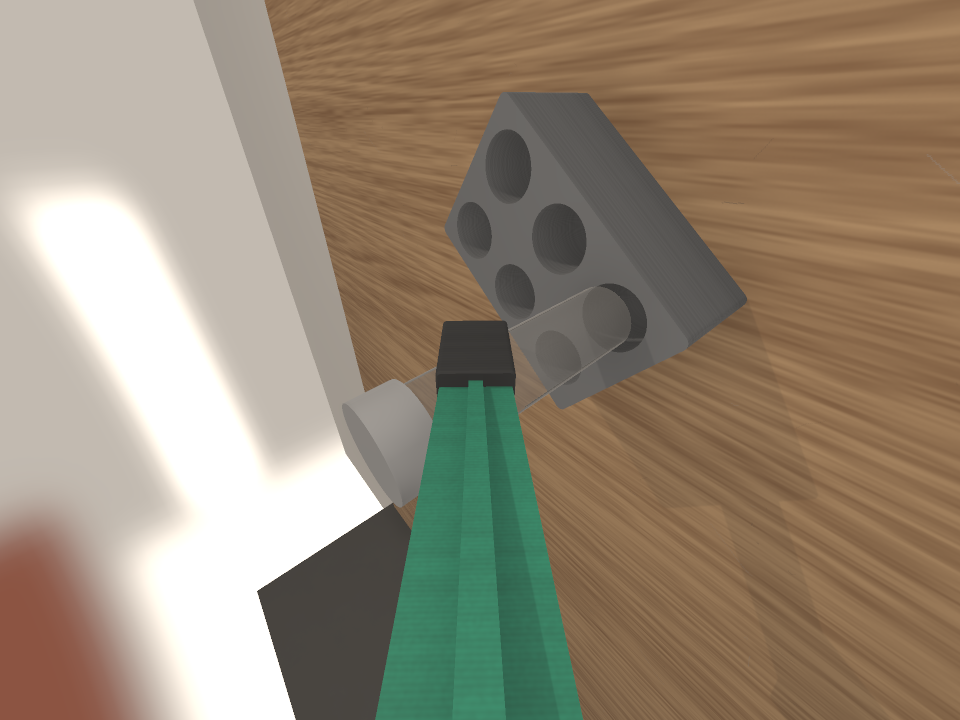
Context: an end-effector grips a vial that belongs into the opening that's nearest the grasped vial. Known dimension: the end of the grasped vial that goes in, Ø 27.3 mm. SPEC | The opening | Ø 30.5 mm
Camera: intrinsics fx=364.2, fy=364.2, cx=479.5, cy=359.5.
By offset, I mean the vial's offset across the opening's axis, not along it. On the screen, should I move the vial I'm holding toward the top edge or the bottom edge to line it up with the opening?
bottom
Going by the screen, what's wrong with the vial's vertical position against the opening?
It's high
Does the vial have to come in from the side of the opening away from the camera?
Yes
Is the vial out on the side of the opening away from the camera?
Yes
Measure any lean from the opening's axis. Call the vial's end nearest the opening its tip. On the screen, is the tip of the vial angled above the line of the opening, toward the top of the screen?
Yes
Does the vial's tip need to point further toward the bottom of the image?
Yes
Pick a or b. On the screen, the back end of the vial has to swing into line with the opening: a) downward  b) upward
b
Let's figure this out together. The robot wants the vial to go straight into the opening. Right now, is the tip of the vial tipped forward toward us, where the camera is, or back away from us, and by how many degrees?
Forward toward us, 2 degrees.
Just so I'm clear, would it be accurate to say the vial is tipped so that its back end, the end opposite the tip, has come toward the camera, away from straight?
No
